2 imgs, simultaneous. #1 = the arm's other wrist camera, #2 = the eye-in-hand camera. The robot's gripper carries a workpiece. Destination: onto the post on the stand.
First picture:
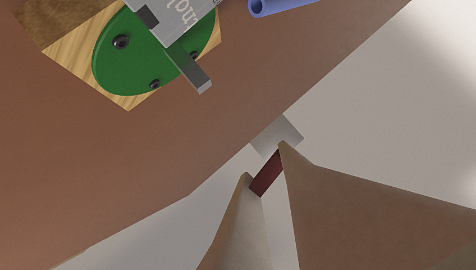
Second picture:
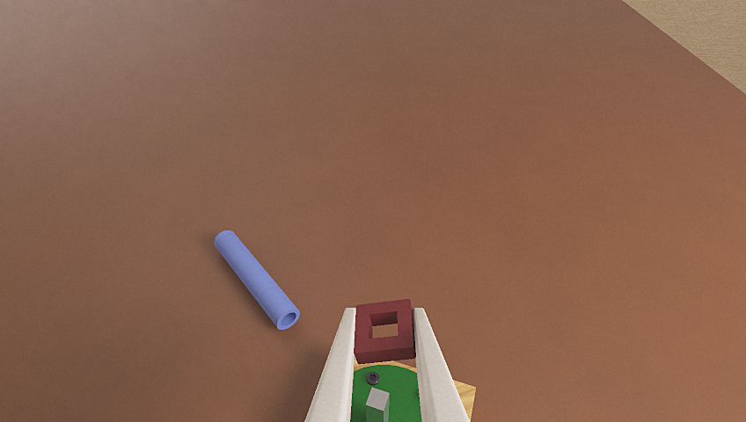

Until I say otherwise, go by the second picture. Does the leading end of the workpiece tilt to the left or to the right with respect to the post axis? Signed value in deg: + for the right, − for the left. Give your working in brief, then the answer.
Leading end at [386, 336]
10 mm back along its center line: [381, 318]
If it were straight, that would be at [386, 319]
The difference has a component of 5.6 px to the left
At about 3.04 px/mm, that's 5.6 / 3.04 = 1.8 mm
Its tail end leans asin(1.8 / 10) = 10° that way, so its leading end points to the right
So: 10
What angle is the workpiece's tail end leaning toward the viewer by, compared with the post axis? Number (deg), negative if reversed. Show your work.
If it were straight, the workpiece would be seen about 32° from end-on
It's seen about 37° from end-on
Its tail end leans 37 - 32 = 5° away from the viewer, so its leading end points toward the viewer
So: -5
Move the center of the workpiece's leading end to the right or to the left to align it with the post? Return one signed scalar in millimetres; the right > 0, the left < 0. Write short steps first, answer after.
Leading end at [386, 336], post at [377, 398]
Gap along the axis ≈ 47.2 mm
Pushed straight on, it lands at [385, 398]
Its miss has a component of 7.3 px to the right
Scale that way ≈ 2.39 px/mm
Offset = 7.3 / 2.39 = 3.1 mm
So: -3.1
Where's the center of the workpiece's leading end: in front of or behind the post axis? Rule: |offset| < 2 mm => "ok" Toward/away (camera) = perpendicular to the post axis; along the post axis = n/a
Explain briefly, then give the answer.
The second picture: leading end at [386, 336], post at [377, 398]
The first picture: leading end at [263, 166], post at [204, 87]
Let g be the gap along the axis, d the offset away from the second picture's camera, and s the offset to the right in the second picture
s ≈ 3.1 mm
In the second picture it looks 19.5 mm out along the axis: 0.41 g + 0.91 d - 0.02 s = 19.5
In the first picture it looks 44.4 mm out along the axis: 0.93 g + 0.35 d + 0.06 s = 44.4
Solving: g = 47.5 mm, d = 0.1 mm
So: ok
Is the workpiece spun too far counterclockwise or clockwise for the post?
Counterclockwise
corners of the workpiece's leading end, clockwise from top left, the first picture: [278, 147], [275, 153], [247, 188], [254, 177]
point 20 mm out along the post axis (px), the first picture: [231, 118]
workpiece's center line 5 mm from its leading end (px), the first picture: [272, 173]
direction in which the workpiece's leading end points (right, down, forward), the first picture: [-0.78, -0.62, 0.11]
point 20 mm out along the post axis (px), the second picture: [377, 375]
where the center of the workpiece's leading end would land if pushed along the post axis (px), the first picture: [200, 91]
